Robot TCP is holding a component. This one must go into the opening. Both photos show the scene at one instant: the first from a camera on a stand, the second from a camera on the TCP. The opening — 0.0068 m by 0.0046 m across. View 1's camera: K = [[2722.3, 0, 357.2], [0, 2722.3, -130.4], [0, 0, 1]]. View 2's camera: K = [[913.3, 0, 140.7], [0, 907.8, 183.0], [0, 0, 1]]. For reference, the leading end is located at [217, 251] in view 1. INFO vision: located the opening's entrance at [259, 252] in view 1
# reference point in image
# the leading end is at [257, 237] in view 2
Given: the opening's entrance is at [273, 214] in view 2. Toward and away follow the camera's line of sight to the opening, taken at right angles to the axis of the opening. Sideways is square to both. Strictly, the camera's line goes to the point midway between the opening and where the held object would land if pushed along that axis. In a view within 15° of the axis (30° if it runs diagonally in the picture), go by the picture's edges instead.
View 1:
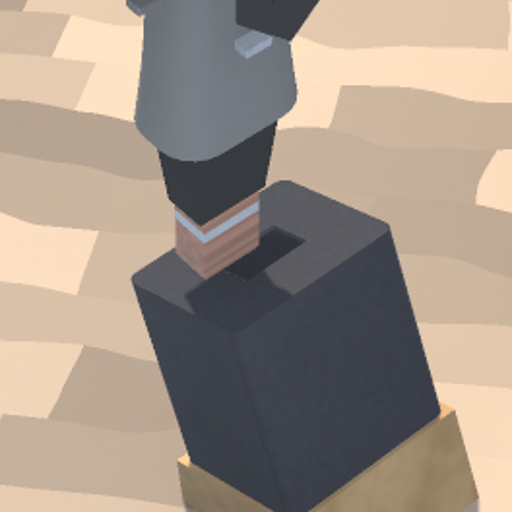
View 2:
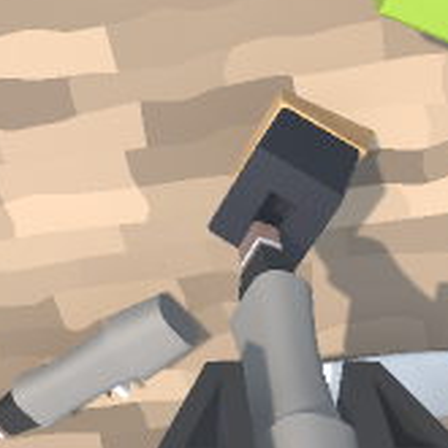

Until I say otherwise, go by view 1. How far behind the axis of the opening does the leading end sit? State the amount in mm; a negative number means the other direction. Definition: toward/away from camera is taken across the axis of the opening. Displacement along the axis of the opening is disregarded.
-1.8
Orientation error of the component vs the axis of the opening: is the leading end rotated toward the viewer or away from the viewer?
away
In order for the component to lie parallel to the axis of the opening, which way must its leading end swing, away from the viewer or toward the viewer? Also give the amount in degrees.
toward, 18°
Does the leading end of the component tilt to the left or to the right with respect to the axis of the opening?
left
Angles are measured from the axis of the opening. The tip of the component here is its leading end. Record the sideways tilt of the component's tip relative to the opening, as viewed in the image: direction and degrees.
Left, 12°
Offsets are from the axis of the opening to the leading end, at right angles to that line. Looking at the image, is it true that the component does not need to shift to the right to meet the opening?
No
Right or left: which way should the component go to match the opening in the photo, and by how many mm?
Right, 3.6 mm
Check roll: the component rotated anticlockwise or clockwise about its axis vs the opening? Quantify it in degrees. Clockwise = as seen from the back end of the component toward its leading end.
0°
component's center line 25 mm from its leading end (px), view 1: [215, 47]
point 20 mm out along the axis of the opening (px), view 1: [202, 64]
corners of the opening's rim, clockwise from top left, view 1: [216, 264], [272, 227], [303, 241], [246, 279]
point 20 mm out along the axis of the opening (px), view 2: [243, 270]
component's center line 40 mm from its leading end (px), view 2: [290, 414]
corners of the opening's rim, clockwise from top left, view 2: [270, 191], [294, 206], [275, 235], [251, 221]
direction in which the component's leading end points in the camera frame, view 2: [0.00, -0.53, 0.85]
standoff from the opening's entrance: 2.5 mm
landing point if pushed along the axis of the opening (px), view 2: [260, 230]
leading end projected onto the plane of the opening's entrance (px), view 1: [224, 274]
